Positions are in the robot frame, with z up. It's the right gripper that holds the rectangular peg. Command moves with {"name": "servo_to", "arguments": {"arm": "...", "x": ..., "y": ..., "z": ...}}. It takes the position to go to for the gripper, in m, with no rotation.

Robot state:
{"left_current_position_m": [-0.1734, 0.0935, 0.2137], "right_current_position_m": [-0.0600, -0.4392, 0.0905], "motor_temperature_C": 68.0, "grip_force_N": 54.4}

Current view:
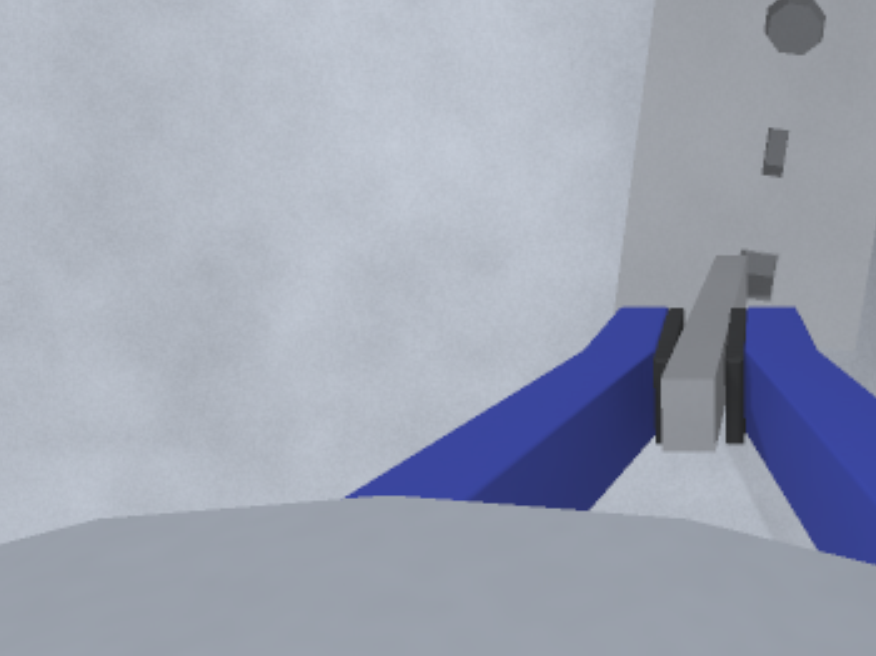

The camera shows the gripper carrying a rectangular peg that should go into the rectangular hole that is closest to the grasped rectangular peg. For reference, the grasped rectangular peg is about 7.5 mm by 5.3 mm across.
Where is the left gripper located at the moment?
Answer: [-0.1734, 0.0935, 0.2137]
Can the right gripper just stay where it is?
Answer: {"name": "servo_to", "arguments": {"arm": "right", "x": -0.0600, "y": -0.4392, "z": 0.0905}}
